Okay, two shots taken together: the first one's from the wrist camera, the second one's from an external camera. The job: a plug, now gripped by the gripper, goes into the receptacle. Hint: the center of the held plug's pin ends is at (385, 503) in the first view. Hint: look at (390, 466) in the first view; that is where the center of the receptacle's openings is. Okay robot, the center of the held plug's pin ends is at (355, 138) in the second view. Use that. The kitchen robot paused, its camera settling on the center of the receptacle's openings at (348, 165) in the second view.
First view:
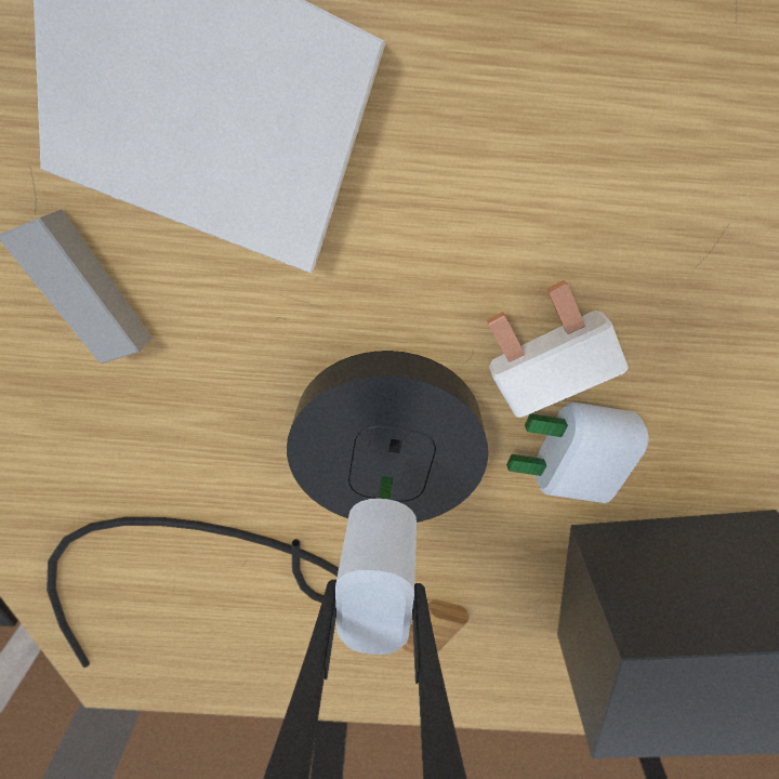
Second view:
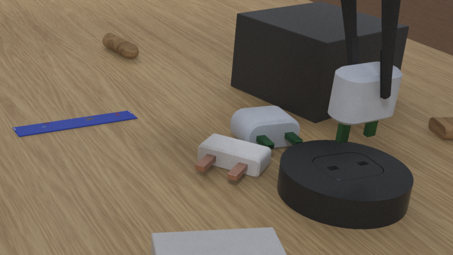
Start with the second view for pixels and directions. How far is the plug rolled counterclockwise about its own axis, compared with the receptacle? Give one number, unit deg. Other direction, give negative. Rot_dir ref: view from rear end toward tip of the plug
7

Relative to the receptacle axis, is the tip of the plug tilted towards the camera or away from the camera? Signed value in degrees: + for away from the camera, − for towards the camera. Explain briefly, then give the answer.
If it were straight, the plug would be seen about 67° from end-on
It's seen about 65° from end-on
Its rear end leans 67 - 65 = 2° towards the camera, so its tip points away from the camera
Answer: 2

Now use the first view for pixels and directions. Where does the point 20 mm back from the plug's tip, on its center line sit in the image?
(380, 549)

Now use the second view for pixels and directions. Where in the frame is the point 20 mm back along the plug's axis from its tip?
(361, 108)

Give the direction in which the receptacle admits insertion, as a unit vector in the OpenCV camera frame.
[-0.08, 0.91, 0.40]

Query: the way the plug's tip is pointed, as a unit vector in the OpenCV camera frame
[-0.10, 0.89, 0.44]

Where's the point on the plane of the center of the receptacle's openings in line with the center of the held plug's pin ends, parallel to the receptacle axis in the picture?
(350, 166)

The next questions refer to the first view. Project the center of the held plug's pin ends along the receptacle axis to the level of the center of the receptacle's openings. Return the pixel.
(386, 466)

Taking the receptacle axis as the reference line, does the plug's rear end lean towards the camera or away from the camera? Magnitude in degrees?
1 degree towards
